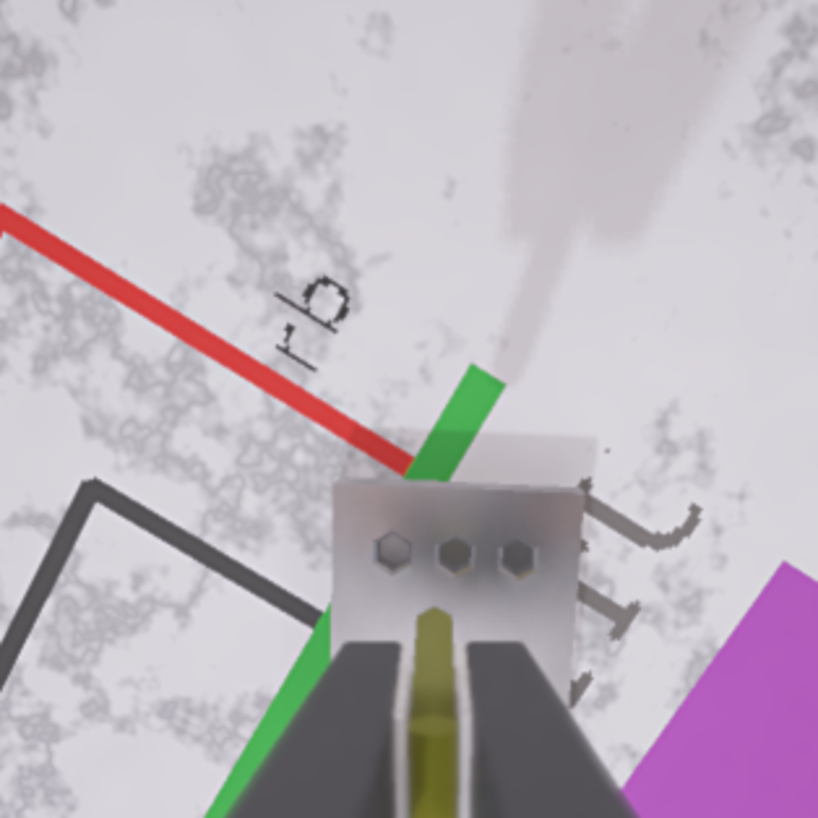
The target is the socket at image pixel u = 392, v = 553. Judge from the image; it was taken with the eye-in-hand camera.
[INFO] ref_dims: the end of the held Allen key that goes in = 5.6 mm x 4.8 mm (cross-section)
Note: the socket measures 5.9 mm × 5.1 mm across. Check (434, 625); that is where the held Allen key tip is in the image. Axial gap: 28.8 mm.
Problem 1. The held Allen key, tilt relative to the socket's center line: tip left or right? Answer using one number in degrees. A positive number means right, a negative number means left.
-2

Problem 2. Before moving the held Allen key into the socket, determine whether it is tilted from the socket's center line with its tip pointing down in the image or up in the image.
Up

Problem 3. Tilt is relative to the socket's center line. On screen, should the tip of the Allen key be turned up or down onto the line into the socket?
down

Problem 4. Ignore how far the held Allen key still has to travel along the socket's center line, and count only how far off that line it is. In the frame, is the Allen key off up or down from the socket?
down

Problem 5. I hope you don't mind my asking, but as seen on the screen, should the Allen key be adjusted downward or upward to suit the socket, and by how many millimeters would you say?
Upward, 5 mm

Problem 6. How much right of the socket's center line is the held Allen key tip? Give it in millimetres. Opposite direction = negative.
+8

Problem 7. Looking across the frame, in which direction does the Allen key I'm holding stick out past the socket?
To the right.

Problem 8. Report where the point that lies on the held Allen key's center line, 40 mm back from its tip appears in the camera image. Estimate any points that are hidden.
(433, 733)

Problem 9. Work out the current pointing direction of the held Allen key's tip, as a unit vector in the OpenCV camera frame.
[0.00, -0.31, 0.95]

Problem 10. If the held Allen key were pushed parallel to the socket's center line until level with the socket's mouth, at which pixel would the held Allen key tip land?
(441, 584)
